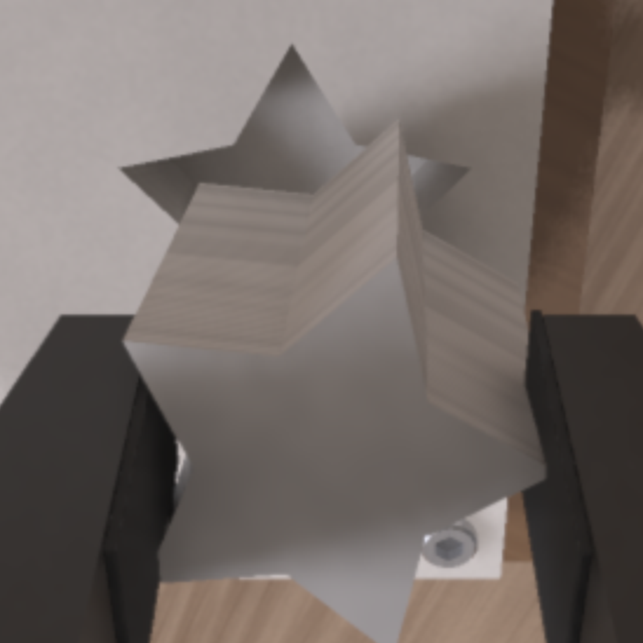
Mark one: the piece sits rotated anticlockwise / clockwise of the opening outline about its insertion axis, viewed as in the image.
clockwise
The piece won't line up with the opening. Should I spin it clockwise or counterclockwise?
Spin it 17° counterclockwise.
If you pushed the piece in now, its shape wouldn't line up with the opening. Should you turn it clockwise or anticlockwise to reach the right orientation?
Turn it anticlockwise.
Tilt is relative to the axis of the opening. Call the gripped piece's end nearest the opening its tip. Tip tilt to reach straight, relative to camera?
11° toward the camera.
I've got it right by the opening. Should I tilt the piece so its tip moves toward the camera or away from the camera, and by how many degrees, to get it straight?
Tip toward the camera, 11°
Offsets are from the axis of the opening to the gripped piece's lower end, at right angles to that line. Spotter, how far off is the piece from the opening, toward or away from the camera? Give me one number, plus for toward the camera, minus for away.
-3 mm
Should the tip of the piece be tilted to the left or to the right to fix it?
The tip should be tilted to the left.
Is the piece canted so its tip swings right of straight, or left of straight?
Right
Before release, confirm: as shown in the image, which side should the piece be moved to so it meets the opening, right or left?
Left
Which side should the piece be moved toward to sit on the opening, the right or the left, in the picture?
left
